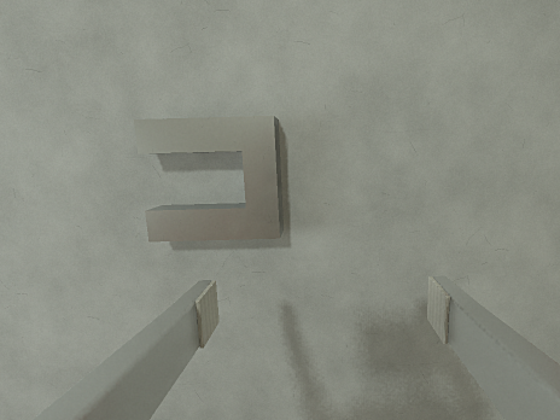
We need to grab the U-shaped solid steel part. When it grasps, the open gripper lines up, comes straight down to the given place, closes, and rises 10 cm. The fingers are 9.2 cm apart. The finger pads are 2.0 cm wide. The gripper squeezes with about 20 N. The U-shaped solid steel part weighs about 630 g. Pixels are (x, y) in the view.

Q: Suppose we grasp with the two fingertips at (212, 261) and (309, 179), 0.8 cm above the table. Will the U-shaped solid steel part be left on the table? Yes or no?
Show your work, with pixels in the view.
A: Way in: clear.
The fingers overlap it by 1.0 cm from their tips.
They meet a corner or a slope.
That's too steep for friction to hold.
Answer: Yes
